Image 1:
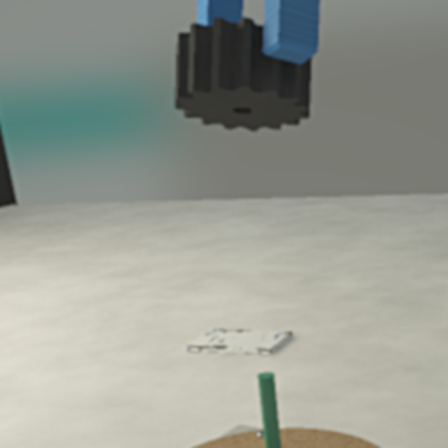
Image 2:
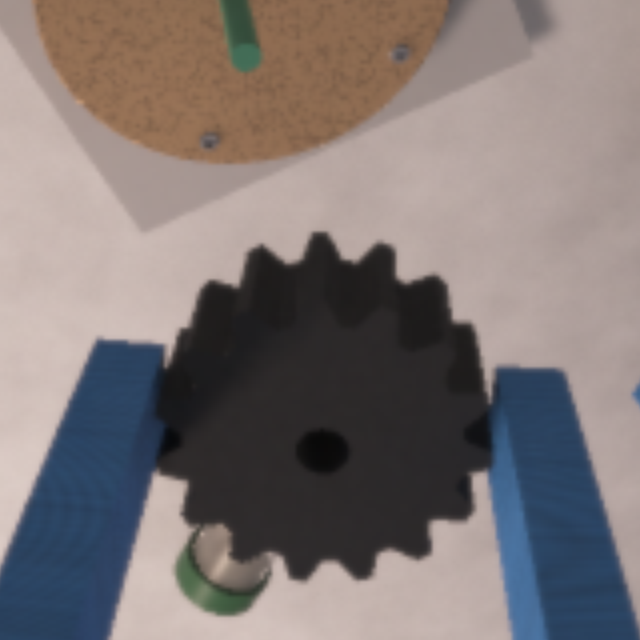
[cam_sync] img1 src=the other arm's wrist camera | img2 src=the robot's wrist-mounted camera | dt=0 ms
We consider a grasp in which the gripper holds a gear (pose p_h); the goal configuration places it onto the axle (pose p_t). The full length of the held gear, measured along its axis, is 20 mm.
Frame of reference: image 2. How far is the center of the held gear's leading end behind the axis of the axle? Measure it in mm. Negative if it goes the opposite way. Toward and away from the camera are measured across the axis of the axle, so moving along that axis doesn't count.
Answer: -1
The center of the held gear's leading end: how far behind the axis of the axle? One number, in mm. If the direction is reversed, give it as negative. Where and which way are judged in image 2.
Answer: -1
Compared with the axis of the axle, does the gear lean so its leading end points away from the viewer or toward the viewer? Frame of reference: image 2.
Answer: away
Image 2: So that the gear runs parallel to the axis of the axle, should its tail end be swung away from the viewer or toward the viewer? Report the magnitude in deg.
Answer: away, 18°
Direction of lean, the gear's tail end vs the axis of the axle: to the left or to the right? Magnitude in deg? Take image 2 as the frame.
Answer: left, 9°
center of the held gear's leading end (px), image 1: (242, 110)
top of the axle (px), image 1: (265, 374)
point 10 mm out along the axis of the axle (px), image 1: (263, 349)
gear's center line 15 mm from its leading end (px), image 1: (244, 62)
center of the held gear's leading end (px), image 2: (327, 374)
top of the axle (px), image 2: (246, 57)
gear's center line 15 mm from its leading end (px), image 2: (323, 431)
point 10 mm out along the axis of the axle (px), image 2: (252, 83)
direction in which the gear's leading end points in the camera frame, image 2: [-0.03, -0.38, 0.92]
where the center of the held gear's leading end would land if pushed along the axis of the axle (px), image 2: (250, 54)
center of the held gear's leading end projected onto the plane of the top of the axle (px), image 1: (269, 374)
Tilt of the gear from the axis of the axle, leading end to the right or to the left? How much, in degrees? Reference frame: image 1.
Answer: left, 8°
